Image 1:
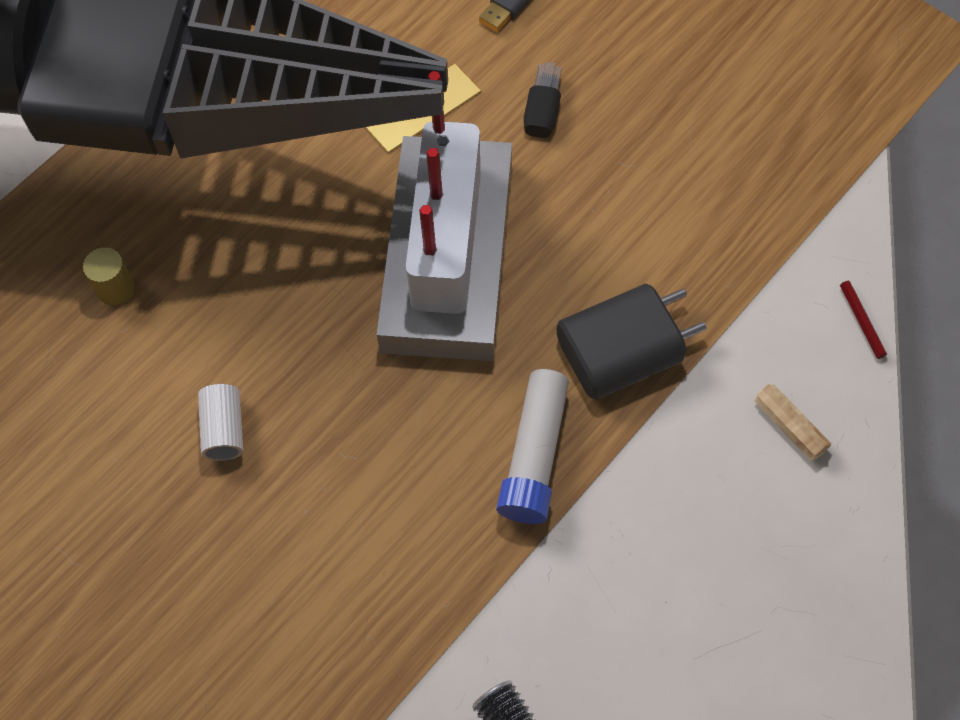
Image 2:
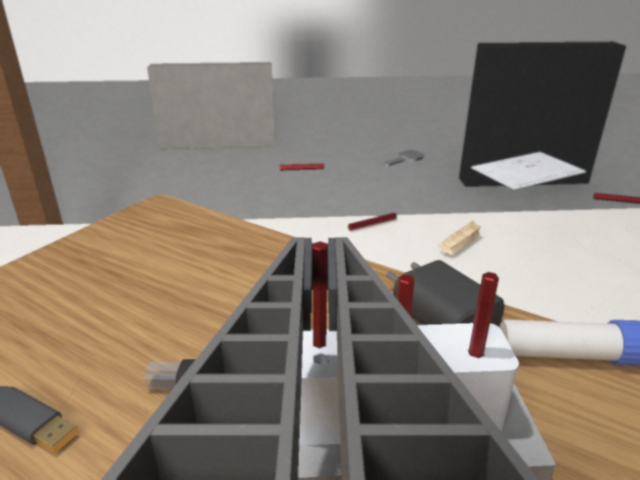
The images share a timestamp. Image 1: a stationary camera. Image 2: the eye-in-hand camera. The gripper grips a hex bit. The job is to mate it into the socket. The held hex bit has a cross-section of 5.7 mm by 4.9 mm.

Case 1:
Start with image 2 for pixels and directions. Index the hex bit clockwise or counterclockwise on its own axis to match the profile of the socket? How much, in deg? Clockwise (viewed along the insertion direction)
3° counterclockwise

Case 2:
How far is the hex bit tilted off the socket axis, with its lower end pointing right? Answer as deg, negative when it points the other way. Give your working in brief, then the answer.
Lower end at (319, 344)
30 mm back along its center line: (319, 272)
If it were straight, that would be at (319, 272)
The difference has a component of 0.5 px right
At about 3.09 px/mm, that's 0.5 / 3.09 = 0.2 mm
Its back end leans asin(0.2 / 30) = 0° that way
Final answer: 0

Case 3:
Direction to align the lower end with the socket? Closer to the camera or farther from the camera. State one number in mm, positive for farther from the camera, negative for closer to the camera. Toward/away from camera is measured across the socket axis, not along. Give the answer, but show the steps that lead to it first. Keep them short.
Image 2: lower end at (319, 344), socket at (321, 358)
Image 1: lower end at (439, 129), socket at (442, 140)
Let g be the gap along the axis, d the offset away from image 2's camera, and s the offset to the right in image 2
s ≈ -0.6 mm
In image 2 it looks 4.8 mm out along the axis: 0.74 g + 0.67 d = 4.8
In image 1 it looks -1.3 mm across the axis (right is positive): 0.98 d - 0.22 s = -1.3
Solving: g = 7.8 mm, d = -1.5 mm
Final answer: 1.5
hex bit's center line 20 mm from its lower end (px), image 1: (436, 103)
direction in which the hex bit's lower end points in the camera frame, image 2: [-0.01, 0.87, 0.50]
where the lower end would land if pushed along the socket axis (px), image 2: (319, 360)
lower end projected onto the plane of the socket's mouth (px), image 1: (439, 139)
